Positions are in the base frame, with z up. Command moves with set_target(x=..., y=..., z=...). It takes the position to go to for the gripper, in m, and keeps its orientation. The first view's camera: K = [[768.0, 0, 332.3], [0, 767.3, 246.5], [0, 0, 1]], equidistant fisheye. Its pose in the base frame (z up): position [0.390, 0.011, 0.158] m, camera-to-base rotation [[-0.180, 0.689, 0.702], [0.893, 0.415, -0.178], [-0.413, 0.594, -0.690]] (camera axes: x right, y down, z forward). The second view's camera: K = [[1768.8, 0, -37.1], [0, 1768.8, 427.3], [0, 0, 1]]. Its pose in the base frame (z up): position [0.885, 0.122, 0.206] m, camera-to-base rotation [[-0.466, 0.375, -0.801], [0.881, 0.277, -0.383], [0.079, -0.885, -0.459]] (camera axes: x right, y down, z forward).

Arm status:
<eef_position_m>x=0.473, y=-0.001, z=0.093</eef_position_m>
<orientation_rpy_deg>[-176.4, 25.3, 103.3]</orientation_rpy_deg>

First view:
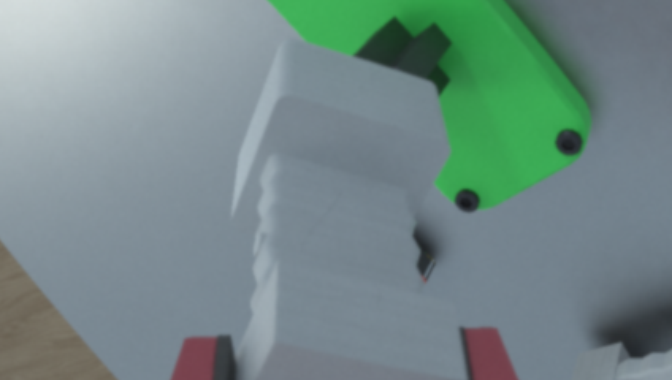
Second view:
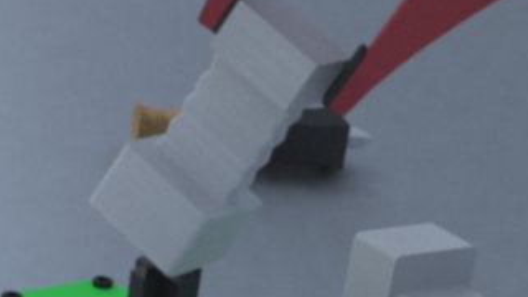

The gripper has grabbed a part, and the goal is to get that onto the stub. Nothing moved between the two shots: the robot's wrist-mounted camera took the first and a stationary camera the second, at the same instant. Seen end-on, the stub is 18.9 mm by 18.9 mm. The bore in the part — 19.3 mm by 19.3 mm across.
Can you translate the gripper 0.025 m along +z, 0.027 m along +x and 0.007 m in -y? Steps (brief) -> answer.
Now at x=0.473, y=-0.001, z=0.093
Move by x=0.027, y=-0.007, z=0.025
x: 0.473 + 0.027 = 0.500
y: -0.001 - 0.007 = -0.008
z: 0.093 + 0.025 = 0.118
Answer: set_target(x=0.500, y=-0.008, z=0.118)
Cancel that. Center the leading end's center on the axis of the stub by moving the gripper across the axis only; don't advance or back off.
set_target(x=0.472, y=0.003, z=0.093)
